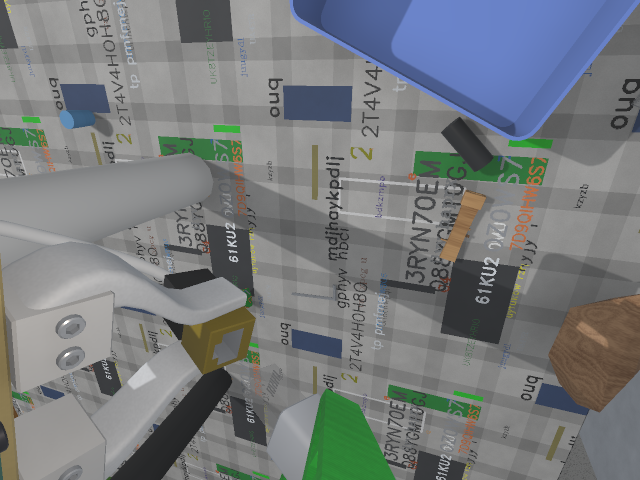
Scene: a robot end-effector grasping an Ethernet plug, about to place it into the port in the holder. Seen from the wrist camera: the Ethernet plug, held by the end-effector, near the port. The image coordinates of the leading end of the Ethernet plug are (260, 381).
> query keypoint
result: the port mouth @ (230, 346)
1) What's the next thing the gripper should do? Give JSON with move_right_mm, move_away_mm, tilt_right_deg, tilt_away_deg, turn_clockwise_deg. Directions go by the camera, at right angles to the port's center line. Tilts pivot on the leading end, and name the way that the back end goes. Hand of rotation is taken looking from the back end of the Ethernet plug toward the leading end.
{"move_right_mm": -0.2, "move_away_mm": -0.1, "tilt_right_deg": 0, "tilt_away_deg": 0, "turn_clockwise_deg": -5}

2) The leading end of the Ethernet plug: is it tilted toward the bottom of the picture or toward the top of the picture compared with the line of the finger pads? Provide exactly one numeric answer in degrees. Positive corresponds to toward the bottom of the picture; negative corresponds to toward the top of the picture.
0

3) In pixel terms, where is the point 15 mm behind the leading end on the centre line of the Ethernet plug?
(292, 420)

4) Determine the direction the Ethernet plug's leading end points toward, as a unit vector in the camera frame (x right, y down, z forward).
[-0.67, -0.45, 0.59]

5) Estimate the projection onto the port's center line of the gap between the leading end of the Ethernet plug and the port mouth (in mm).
17

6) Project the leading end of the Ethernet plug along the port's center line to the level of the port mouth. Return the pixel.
(231, 346)
